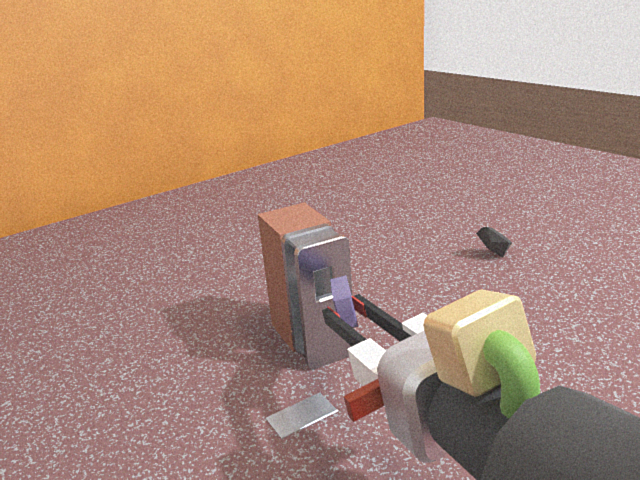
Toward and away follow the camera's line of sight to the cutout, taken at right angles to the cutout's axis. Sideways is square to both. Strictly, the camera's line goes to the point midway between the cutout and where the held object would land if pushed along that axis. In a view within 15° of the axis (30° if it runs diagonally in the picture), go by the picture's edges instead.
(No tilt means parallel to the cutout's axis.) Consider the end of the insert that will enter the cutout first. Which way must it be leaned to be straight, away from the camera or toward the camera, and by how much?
Toward the camera, 26.7°
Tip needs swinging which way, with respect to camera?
Toward the camera.
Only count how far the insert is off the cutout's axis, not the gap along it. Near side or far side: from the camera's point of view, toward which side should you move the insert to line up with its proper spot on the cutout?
Near side
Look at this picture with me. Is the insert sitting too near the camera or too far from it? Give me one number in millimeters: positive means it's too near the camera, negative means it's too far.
-5 mm
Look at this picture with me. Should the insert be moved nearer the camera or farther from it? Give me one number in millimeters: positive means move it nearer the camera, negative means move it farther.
+5 mm
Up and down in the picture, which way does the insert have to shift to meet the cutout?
Down
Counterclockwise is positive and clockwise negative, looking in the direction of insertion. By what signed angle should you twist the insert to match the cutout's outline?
-6.4°
